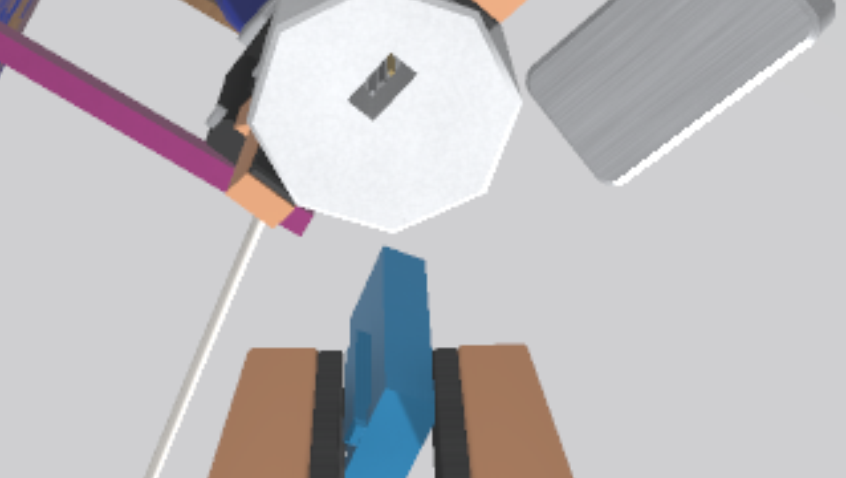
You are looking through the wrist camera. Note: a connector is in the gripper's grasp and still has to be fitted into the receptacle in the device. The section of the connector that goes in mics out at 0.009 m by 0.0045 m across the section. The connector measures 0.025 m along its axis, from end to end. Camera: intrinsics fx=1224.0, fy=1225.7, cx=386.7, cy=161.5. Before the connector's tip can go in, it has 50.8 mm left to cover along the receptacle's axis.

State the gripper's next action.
Twist the connector 19° clockwise, as seen from its rear end. Move the connector 0.9 mm toward the camera. Then push it straight in.
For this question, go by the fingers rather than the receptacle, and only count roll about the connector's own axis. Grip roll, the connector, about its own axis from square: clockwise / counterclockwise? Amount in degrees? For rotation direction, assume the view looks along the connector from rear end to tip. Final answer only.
Clockwise, 22°
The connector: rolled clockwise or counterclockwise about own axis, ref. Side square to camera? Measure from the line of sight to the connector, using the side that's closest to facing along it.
Clockwise
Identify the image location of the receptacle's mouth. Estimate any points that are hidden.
(382, 87)
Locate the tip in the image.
(387, 287)
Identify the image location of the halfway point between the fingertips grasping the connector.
(388, 392)
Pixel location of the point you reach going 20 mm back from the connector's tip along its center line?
(389, 410)
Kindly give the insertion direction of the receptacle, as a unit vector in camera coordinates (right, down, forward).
[-0.01, -0.43, 0.90]
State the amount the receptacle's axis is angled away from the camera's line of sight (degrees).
22°
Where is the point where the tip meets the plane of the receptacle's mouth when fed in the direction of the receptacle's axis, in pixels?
(384, 93)
